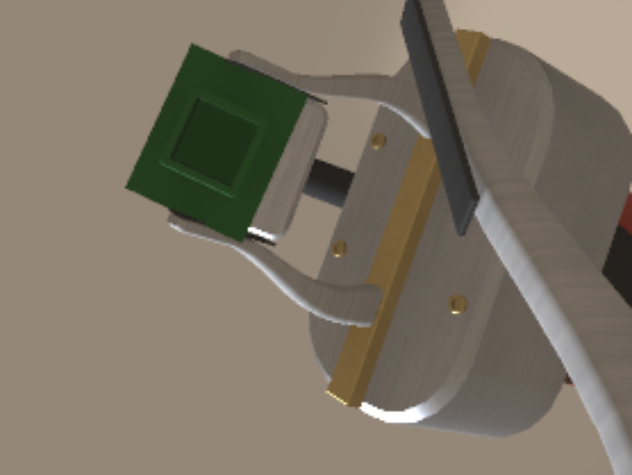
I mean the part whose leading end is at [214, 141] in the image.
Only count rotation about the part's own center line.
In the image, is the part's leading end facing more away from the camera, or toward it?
toward

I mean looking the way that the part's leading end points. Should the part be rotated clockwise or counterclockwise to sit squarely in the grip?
clockwise

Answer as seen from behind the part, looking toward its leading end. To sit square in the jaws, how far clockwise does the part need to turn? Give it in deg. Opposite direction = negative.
4
